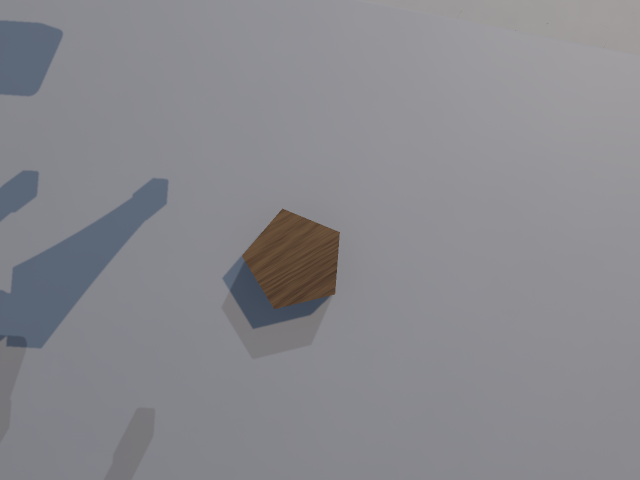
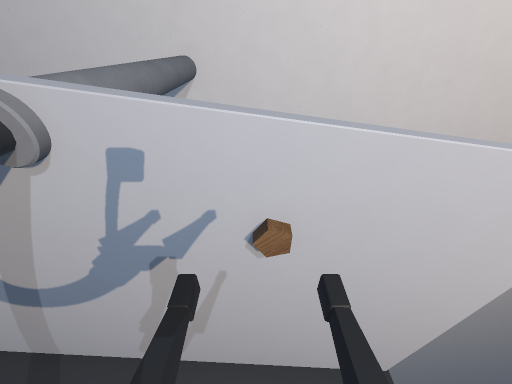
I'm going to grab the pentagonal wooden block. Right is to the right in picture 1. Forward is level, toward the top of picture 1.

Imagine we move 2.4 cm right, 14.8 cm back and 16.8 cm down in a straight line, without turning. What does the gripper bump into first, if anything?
The pentagonal wooden block
